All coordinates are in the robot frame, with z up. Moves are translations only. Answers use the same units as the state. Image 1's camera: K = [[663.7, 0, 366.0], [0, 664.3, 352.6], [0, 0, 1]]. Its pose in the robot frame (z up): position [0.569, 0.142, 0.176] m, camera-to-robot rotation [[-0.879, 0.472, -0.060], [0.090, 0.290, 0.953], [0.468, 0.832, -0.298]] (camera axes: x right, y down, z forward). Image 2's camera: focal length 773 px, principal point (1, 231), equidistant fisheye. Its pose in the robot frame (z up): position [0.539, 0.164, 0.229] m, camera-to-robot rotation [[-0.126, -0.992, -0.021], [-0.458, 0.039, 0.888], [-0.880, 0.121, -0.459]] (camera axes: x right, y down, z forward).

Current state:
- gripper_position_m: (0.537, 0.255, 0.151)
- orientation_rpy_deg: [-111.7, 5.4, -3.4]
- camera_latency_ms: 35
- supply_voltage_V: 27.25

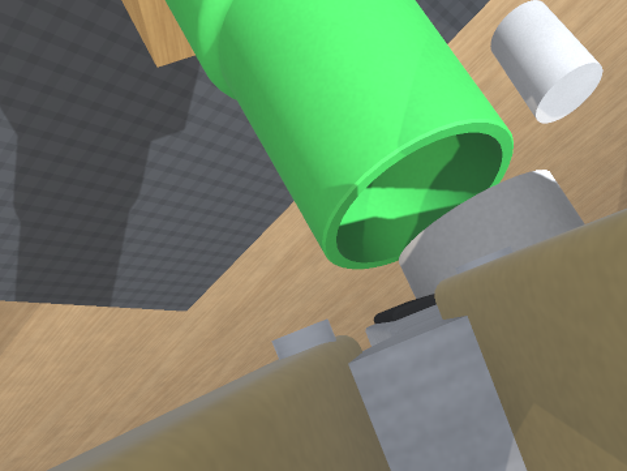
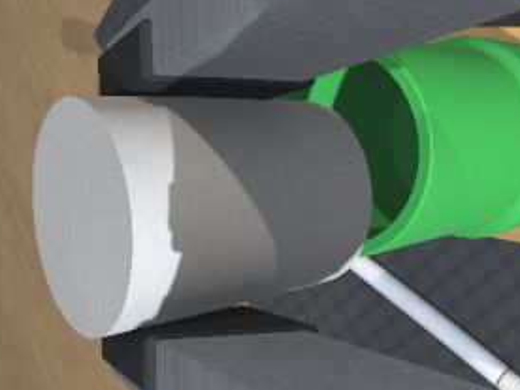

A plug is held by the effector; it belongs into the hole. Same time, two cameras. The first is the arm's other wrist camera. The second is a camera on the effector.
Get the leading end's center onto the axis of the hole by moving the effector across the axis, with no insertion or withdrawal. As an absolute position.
(0.544, 0.253, 0.151)
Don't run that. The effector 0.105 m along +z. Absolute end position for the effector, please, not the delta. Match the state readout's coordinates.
(0.537, 0.255, 0.256)
